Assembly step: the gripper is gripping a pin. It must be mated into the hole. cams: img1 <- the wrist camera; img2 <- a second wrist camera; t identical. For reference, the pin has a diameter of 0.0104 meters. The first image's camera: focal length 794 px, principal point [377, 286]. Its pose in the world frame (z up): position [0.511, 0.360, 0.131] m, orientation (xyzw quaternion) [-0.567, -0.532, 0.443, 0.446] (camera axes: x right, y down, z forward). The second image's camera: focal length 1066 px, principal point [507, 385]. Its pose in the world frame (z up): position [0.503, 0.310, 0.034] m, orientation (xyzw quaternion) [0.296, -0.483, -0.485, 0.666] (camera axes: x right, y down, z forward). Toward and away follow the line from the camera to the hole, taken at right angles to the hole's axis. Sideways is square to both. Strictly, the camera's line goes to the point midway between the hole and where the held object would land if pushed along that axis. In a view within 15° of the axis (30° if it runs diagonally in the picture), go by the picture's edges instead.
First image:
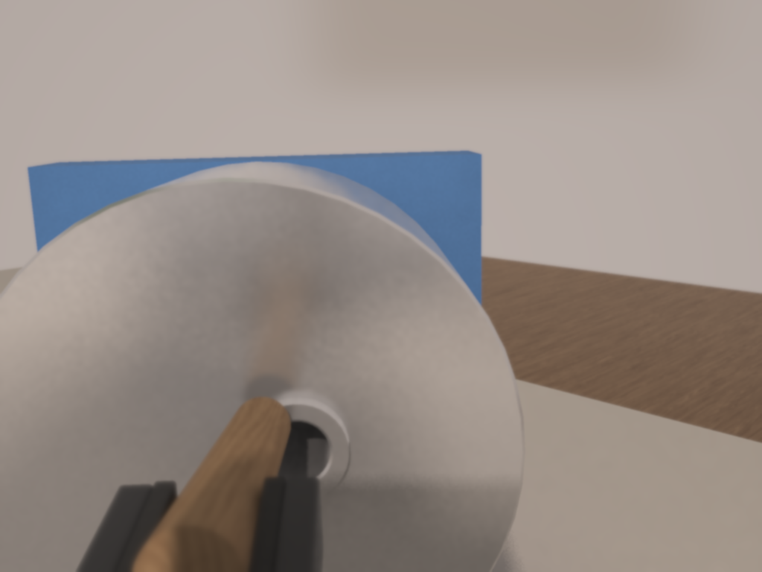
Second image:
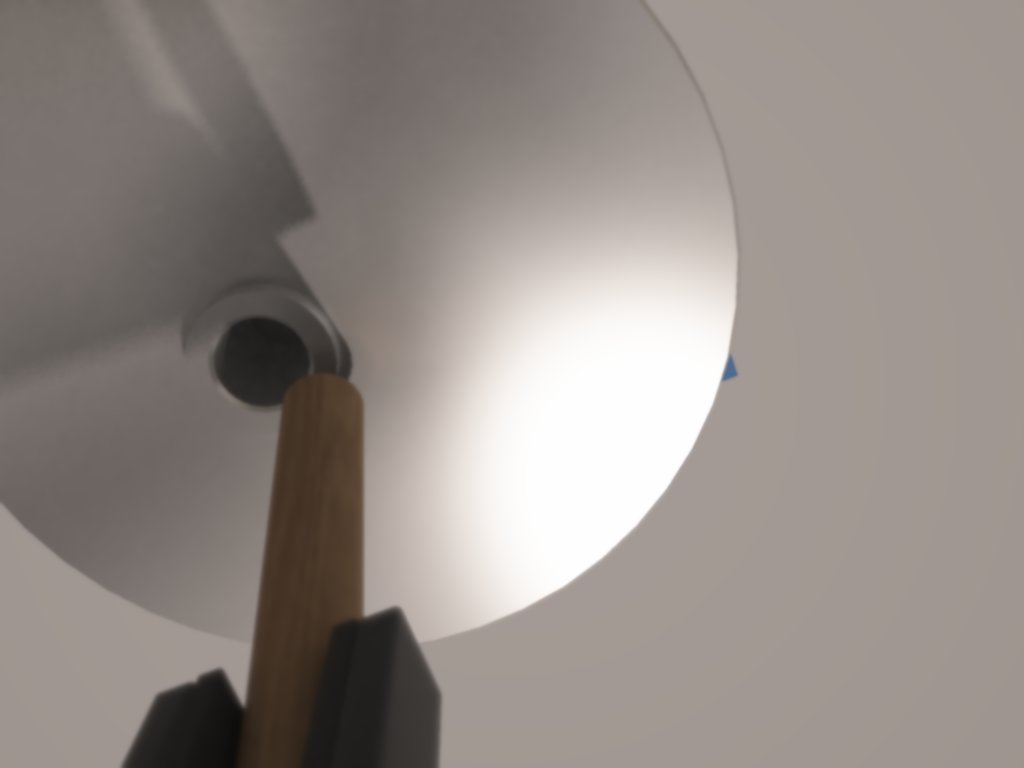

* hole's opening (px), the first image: [297, 453]
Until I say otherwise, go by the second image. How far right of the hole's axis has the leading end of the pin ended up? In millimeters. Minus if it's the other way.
9.2
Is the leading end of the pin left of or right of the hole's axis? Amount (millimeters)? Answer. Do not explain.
9.2 mm right
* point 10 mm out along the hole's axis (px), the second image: [248, 392]
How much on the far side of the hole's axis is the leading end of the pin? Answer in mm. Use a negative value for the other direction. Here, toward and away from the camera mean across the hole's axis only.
1.5
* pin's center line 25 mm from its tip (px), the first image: [245, 459]
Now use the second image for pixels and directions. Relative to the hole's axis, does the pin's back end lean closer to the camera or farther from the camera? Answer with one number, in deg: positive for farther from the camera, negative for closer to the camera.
8
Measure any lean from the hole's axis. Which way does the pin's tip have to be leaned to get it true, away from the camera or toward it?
Away
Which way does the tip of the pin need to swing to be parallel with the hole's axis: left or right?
right
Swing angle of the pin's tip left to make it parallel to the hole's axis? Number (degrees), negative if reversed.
-6
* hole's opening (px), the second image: [261, 364]
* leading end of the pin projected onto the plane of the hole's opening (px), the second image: [326, 397]
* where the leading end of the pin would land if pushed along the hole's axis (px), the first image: [264, 417]
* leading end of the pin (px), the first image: [262, 425]
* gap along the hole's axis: 3.7 mm
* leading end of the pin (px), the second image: [323, 408]
